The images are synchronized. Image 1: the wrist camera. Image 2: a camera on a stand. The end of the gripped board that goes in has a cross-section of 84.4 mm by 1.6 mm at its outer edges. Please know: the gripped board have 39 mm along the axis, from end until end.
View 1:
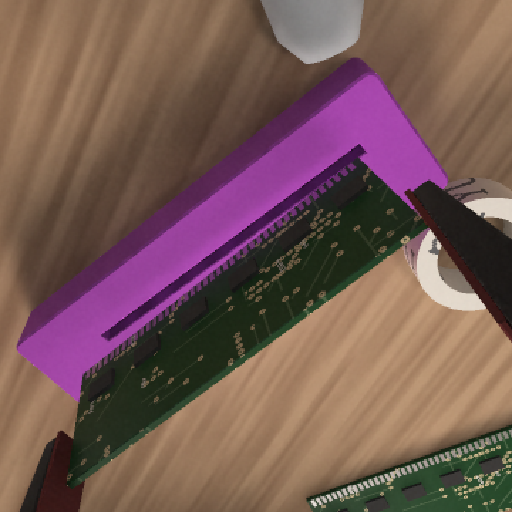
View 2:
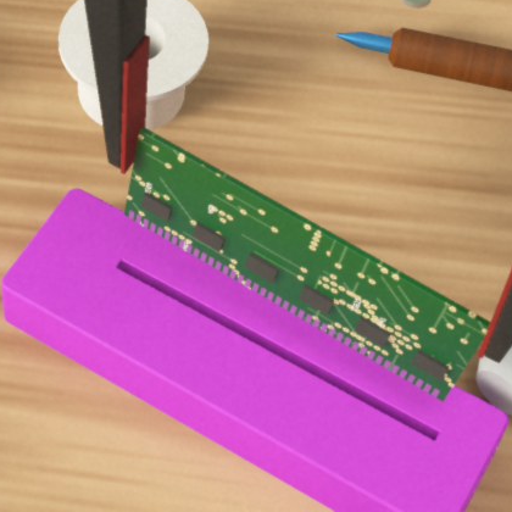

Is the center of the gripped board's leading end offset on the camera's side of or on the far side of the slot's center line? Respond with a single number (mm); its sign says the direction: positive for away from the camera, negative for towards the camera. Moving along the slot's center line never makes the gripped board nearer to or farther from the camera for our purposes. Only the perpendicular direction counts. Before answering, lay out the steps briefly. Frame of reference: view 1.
View 1: leading end at (213,274), slot at (223,250)
View 2: leading end at (278,302), slot at (271,345)
Let g be the gap along the axis, d the offset away from view 1's camera, and s the offset to the right in view 1
s ≈ -2.6 mm
In view 1 it looks 5.4 mm out along the axis: 0.46 g + 0.89 d + 0.02 s = 5.4
In view 2 it looks 10.2 mm out along the axis: 0.49 g - 0.49 d - 0.72 s = 10.2
Solving: g = 15.2 mm, d = -1.8 mm
Answer: -1.8

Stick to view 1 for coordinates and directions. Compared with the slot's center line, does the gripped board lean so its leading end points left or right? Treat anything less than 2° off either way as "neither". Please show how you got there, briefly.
Leading end at (213,274)
30 mm back along its center line: (228,341)
If it were straight, that would be at (215,348)
The difference has a component of 12.4 px right
At about 5.1 px/mm, that's 12.4 / 5.1 = 2.4 mm
Its tail end leans asin(2.4 / 30) = 5° that way, so its leading end points left
Answer: left

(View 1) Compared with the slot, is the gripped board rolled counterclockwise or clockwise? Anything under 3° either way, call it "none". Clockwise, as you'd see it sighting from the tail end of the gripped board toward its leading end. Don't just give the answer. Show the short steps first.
Across its leading end, its midline runs from (91,370) to (352,165)
Matched to the slot, that would run from (91,370) to (352,165)
So it's rolled about 0°
Answer: none

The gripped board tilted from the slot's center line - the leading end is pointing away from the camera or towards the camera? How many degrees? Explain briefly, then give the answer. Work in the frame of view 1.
Leading end at (213,274)
30 mm back along its center line: (228,341)
If it were straight, that would be at (215,348)
The difference has a component of 5.9 px towards the camera
At about 4.18 px/mm, that's 5.9 / 4.18 = 1.4 mm
Its tail end leans asin(1.4 / 30) = 3° that way, so its leading end points away from the camera
Answer: 3° away

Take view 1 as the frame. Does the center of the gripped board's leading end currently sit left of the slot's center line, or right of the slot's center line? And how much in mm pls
2.6 mm left

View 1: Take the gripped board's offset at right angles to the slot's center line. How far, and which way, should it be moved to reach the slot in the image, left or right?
2.6 mm right
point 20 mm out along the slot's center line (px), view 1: (225,289)
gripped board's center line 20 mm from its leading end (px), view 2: (294,263)
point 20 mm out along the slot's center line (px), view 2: (279,304)
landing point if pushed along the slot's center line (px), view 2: (273,334)
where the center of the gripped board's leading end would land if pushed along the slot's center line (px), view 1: (213,245)
